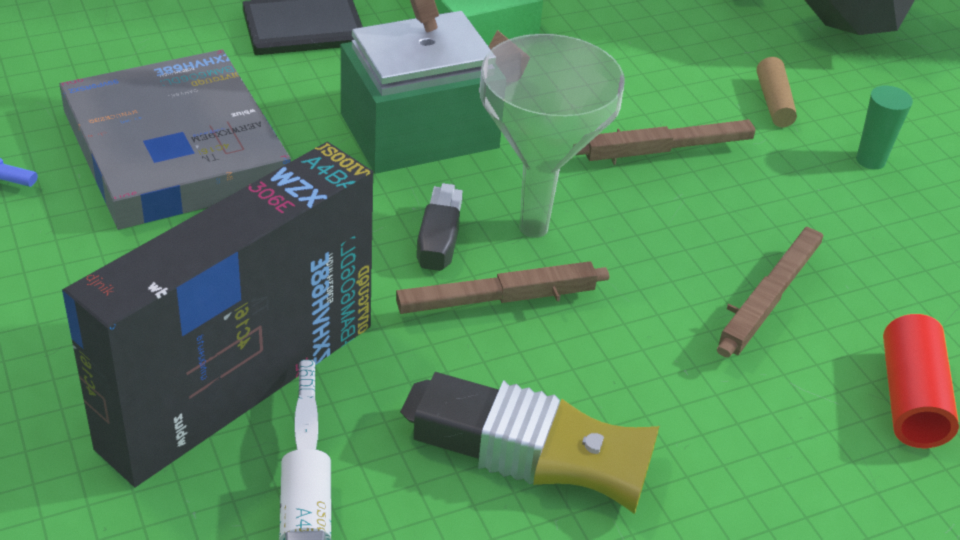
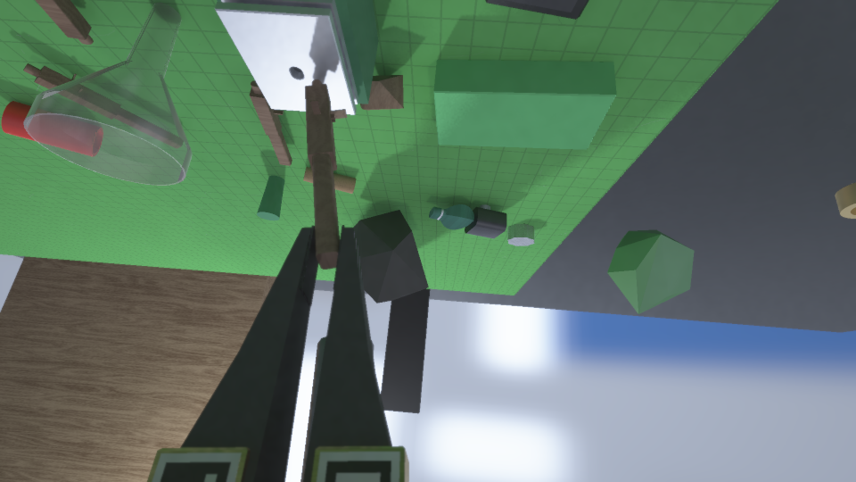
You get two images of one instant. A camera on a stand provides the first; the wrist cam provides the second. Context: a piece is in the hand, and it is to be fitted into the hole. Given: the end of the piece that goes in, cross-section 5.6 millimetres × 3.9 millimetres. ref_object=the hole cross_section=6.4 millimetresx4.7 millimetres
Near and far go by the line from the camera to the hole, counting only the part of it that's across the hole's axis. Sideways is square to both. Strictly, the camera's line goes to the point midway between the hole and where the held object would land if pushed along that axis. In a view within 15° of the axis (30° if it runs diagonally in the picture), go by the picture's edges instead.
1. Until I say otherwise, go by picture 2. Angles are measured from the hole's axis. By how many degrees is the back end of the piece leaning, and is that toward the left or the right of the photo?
8°, toward the right.

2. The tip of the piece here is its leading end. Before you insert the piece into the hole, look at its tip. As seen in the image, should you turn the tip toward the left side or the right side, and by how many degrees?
The right side, 8 degrees

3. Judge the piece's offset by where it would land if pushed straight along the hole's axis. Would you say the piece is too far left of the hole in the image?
No

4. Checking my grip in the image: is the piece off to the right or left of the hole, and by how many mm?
Right, 8.1 mm

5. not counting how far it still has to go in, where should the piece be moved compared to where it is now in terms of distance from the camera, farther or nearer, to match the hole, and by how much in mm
nearer, 1.6 mm

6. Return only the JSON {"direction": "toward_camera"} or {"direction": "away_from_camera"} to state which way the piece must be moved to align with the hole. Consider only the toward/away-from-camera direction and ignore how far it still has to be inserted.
{"direction": "toward_camera"}

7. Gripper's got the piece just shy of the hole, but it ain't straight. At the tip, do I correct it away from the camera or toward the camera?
Toward

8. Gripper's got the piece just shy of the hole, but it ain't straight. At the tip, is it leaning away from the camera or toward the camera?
Away

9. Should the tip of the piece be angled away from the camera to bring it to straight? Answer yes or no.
no
